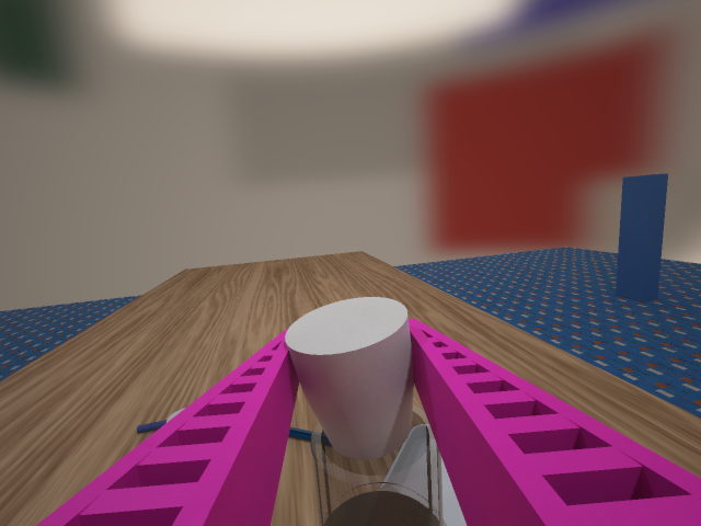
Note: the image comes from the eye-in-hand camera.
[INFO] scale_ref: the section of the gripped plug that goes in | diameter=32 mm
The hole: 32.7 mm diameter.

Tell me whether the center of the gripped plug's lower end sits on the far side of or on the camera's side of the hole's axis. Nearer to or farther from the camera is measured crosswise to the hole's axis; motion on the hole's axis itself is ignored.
Camera's side
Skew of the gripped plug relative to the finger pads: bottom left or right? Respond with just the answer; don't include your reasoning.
Right
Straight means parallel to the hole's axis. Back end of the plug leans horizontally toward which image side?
Left
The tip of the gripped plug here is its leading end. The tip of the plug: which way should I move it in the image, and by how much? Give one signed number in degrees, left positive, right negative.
8°
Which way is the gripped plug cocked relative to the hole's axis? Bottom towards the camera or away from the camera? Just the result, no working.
Away
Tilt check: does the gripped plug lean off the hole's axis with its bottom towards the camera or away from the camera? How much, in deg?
Away, 4°
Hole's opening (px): (374, 432)
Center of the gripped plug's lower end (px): (369, 425)
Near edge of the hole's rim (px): (377, 475)
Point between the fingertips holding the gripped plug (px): (352, 341)
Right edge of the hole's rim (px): (428, 429)
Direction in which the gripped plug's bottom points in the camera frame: [0.21, 0.95, 0.24]
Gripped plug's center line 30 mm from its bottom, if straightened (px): (362, 329)
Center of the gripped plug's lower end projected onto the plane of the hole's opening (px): (370, 435)
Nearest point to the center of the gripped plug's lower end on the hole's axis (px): (373, 422)
